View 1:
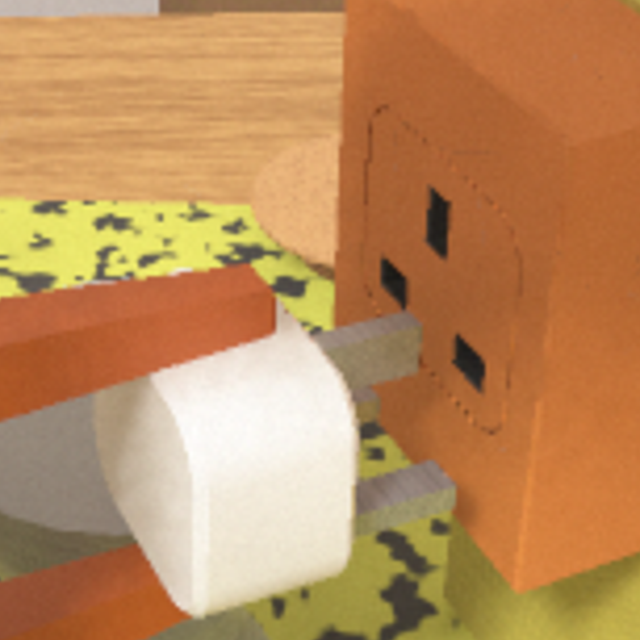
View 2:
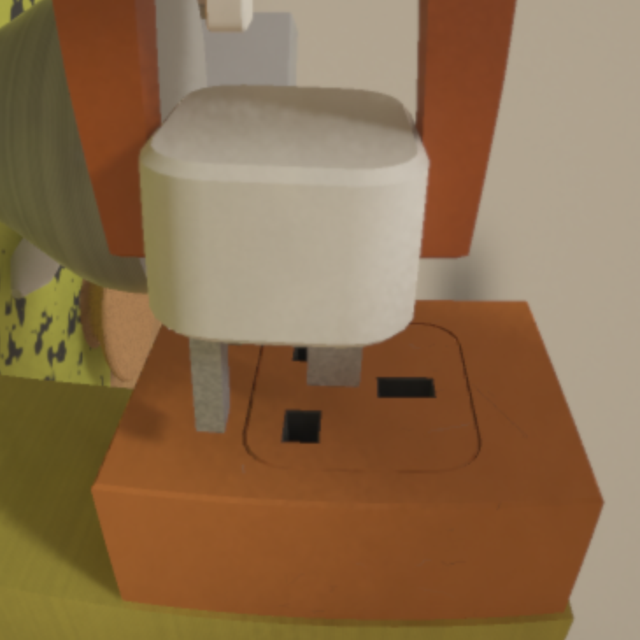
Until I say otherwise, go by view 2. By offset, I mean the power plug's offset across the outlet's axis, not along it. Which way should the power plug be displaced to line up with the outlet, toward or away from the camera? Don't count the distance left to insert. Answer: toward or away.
away
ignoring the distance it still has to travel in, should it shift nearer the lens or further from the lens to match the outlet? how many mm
further from the lens, 9 mm
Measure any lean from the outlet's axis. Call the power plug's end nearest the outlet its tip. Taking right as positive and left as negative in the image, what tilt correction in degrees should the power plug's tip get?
2°
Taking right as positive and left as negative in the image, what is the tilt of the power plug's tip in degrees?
-2°
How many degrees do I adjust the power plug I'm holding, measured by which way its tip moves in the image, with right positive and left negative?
2°
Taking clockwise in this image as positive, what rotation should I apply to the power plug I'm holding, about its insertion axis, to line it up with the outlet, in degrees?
+2°
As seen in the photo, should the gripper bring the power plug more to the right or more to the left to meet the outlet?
It should bring it more to the right.
